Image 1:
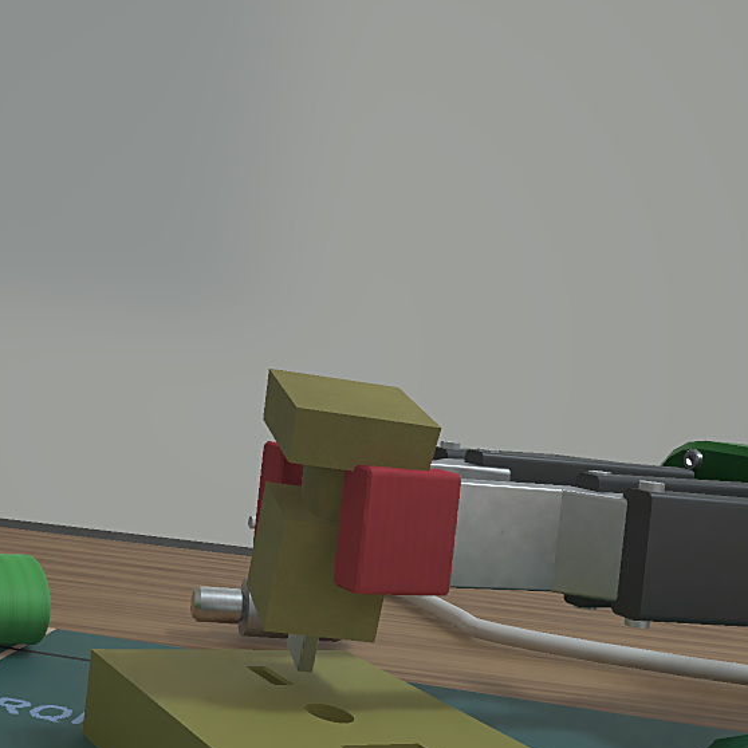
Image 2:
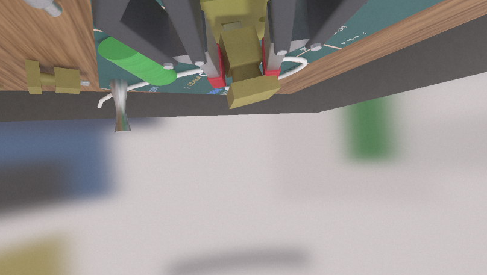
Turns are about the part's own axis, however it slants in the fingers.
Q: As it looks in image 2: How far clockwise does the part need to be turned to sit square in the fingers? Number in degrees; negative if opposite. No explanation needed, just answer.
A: -14
